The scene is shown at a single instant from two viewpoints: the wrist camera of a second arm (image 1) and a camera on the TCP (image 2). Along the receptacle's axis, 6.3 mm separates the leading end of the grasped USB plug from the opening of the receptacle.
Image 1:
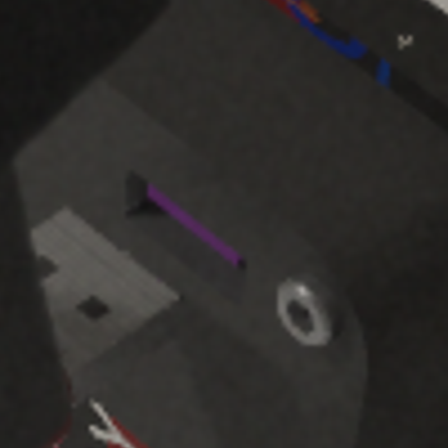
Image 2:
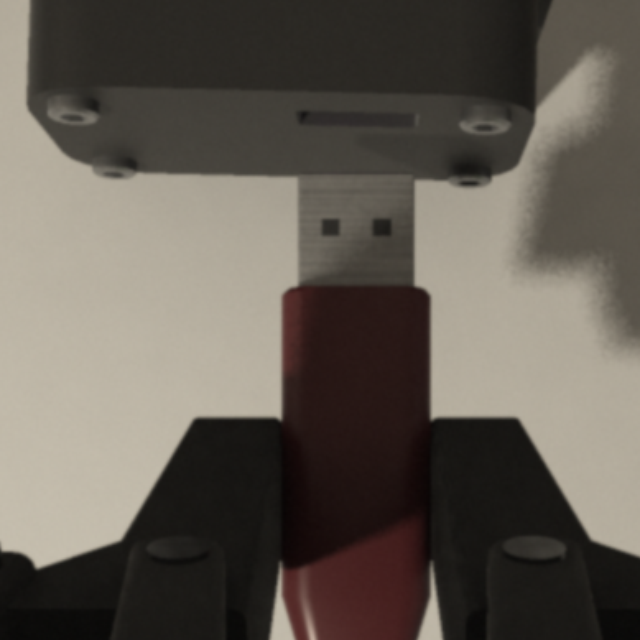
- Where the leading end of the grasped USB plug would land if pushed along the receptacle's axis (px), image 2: [357, 117]

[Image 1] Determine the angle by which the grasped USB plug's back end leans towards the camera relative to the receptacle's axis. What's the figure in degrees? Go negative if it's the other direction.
1

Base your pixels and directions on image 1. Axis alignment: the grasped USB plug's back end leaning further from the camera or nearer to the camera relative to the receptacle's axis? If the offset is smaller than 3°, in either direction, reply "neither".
neither
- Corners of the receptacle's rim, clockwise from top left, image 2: [295, 110], [418, 113], [417, 127], [298, 125]

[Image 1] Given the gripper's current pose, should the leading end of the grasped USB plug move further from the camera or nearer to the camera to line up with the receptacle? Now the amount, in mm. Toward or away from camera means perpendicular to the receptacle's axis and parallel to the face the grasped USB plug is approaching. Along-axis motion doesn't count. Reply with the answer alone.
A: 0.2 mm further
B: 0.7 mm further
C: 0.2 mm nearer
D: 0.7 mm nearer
B
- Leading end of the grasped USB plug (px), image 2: [356, 177]
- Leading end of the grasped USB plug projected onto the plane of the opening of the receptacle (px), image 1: [185, 231]
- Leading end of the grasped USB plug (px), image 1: [122, 271]
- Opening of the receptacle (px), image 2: [357, 119]
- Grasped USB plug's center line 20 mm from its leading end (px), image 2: [356, 368]
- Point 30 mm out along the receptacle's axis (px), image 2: [349, 404]
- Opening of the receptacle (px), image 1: [184, 238]
